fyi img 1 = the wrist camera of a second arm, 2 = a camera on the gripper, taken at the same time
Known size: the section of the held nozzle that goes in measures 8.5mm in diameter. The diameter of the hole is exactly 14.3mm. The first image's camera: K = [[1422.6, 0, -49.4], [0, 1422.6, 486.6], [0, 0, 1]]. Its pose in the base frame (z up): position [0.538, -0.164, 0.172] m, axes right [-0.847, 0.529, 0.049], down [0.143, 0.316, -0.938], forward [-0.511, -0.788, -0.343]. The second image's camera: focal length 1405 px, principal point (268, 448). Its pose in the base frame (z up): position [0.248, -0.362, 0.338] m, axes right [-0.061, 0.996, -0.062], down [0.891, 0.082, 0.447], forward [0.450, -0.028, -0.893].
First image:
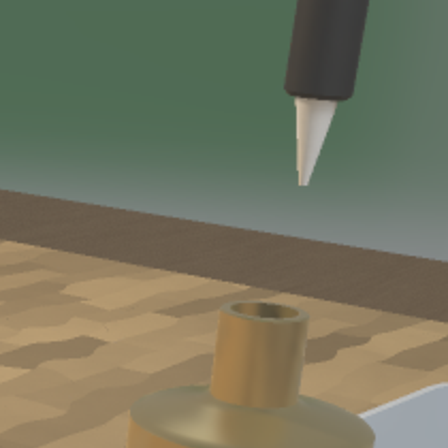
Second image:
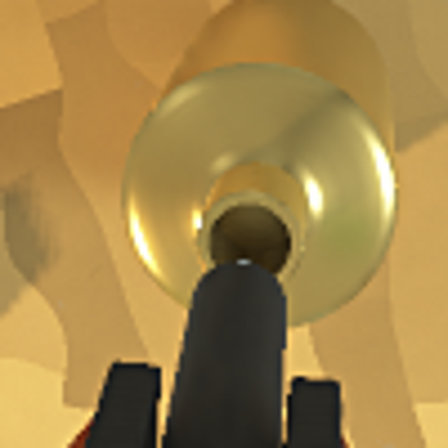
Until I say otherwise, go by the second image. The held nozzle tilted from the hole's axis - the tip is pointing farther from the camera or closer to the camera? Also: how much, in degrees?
Farther, 1°
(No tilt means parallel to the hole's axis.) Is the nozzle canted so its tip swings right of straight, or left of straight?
Left
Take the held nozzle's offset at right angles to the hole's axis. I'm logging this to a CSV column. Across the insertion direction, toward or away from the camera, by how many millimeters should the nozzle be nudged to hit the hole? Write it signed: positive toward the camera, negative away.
-5
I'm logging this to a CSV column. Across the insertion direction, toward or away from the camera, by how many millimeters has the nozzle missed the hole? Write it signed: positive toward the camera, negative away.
5
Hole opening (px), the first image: (264, 310)
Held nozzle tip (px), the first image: (302, 185)
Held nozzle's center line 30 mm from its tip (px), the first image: (328, 31)
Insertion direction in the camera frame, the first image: [-0.05, 0.94, 0.34]
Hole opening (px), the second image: (249, 244)
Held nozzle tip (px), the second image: (244, 264)
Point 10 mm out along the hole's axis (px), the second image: (244, 263)
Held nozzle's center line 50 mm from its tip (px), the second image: (227, 398)
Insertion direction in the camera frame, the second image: [0.06, -0.45, 0.89]
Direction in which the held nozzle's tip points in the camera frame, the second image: [0.03, -0.44, 0.90]
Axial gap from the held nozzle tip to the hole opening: 26 mm
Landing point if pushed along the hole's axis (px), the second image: (256, 214)
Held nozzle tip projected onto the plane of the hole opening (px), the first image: (286, 309)
